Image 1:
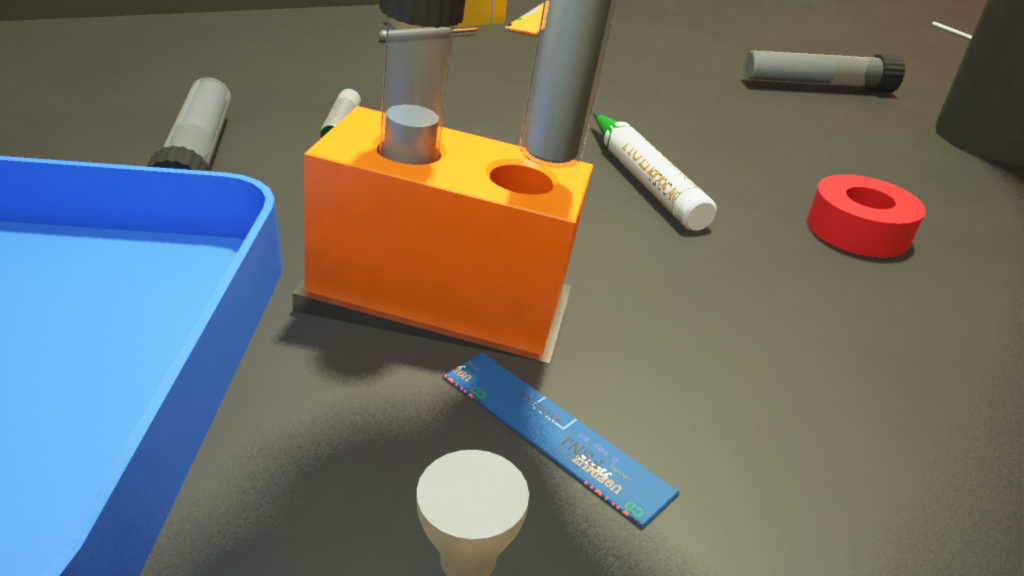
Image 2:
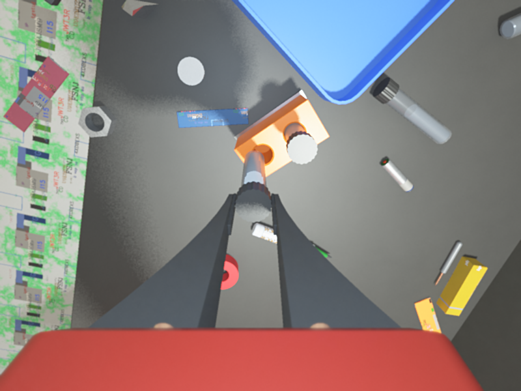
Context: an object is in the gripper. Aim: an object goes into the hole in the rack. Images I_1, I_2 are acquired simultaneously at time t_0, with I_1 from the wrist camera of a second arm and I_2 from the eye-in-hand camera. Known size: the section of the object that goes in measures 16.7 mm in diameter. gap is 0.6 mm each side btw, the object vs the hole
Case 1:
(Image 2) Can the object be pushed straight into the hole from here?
Not yet. Shift the object 7.0 mm right and 1.4 mm to the near side. Then push it straight in.
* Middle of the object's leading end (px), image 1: (549, 154)
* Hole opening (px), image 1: (522, 175)
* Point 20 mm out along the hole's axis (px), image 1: (535, 107)
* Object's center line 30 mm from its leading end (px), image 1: (572, 41)
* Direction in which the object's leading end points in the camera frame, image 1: [-0.15, 0.80, 0.58]
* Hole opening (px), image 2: (262, 155)
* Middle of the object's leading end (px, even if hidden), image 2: (254, 159)
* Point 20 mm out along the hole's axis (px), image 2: (262, 162)
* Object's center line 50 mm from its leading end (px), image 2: (253, 181)
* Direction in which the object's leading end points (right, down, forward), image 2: [-0.01, -0.41, 0.91]
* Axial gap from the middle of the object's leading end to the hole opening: 9.4 mm
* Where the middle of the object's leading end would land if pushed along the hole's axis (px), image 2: (254, 156)
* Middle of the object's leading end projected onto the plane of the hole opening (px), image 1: (543, 186)
